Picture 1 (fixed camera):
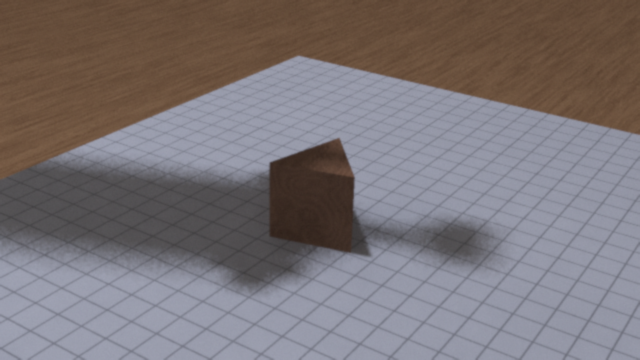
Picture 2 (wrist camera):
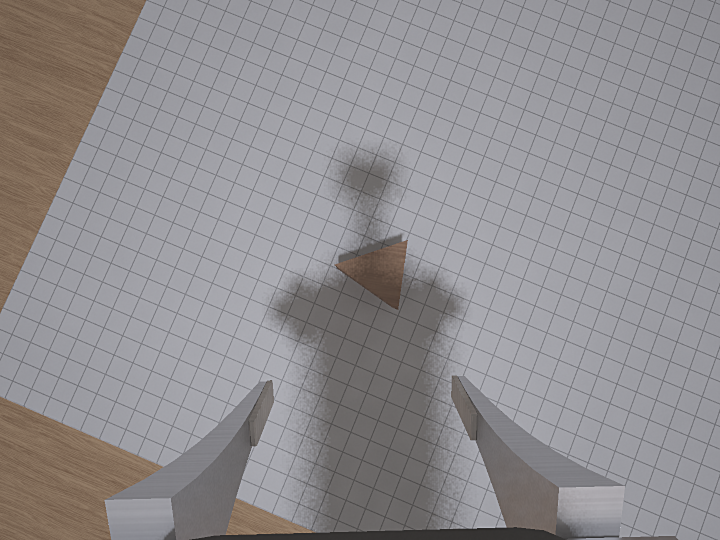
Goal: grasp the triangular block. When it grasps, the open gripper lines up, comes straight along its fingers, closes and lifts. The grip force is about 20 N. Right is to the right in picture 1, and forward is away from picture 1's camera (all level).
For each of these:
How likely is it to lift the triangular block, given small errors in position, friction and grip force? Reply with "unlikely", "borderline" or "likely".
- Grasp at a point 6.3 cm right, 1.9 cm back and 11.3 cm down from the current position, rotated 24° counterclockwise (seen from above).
likely
